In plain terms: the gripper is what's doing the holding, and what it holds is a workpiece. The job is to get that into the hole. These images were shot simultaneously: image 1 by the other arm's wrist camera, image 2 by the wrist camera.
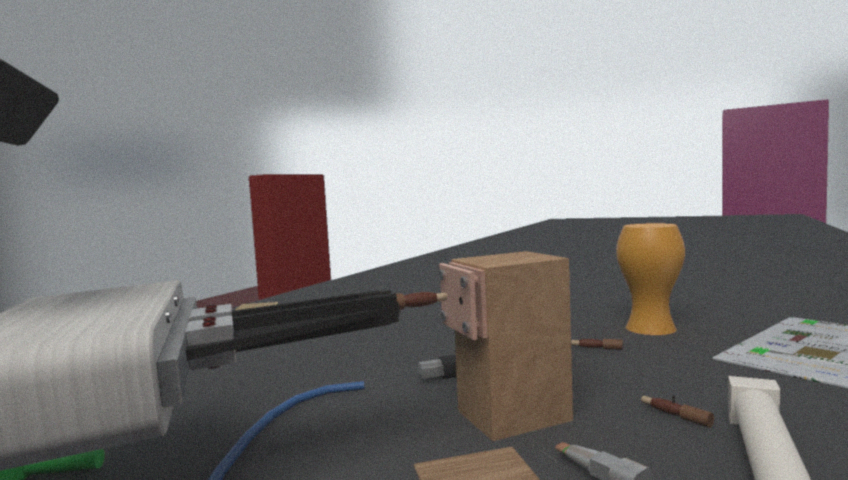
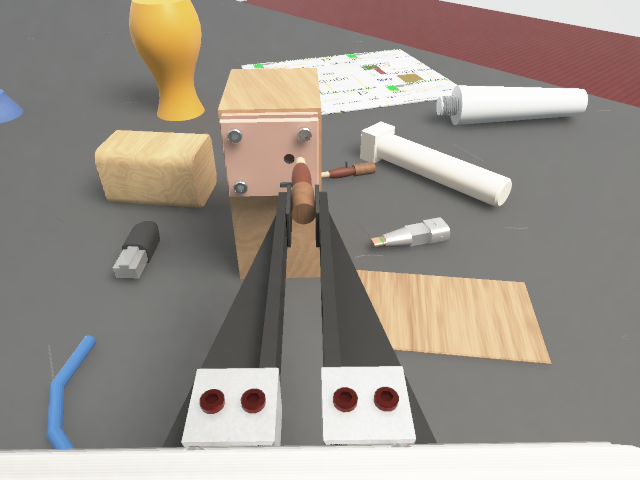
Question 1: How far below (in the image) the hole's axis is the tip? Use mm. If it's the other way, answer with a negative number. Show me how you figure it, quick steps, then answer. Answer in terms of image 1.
Tip at [446, 296], hole at [460, 300]
Gap along the axis ≈ 10.3 mm
Pushed straight in, it lands at [464, 294]
Its miss has a component of 6.1 px up in the image
Scale that way ≈ 1.97 px/mm
Offset = 6.1 / 1.97 = 3.1 mm
So: -3.1
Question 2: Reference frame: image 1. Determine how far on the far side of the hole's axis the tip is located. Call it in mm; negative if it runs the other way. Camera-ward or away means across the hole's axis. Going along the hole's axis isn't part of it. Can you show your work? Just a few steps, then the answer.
Image 1: tip at [446, 296], hole at [460, 300]
Image 2: tip at [300, 161], hole at [289, 158]
Let g be the gap along the axis, d the offset away from image 1's camera, and s the offset downward in image 1
s ≈ -3.1 mm
In image 1 it looks 7.1 mm out along the axis: 0.91 g + 0.42 d = 7.1
In image 2 it looks 4.3 mm across the axis (right is positive): -0.96 d + 0.29 s = 4.3
Solving: g = 10.3 mm, d = -5.4 mm
So: -5.4
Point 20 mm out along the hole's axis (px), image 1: [425, 305]
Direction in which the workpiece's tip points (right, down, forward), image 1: [0.92, -0.05, 0.40]
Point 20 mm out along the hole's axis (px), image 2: [288, 184]
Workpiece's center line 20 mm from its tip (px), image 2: [302, 186]
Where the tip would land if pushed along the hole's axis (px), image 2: [300, 149]
